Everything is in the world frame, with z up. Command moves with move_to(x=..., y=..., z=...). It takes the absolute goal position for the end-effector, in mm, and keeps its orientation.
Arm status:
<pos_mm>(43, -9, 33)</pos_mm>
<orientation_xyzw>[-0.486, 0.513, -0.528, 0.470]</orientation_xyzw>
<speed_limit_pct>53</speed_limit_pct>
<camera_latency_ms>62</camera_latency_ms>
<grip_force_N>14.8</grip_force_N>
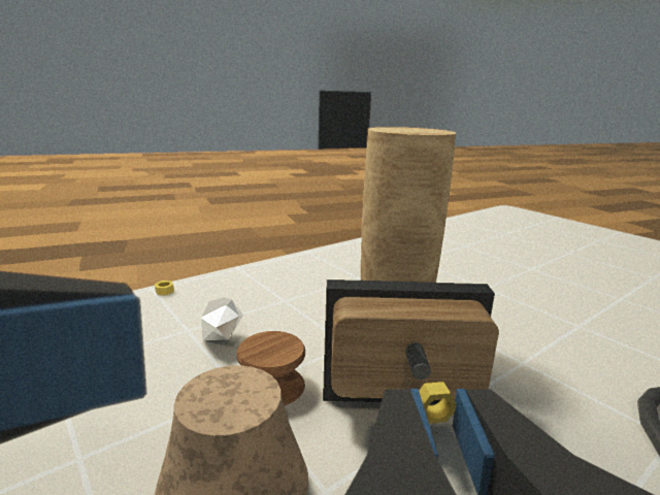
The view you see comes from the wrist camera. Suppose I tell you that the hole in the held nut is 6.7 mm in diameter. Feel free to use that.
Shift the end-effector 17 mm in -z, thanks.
move_to(x=43, y=-9, z=16)
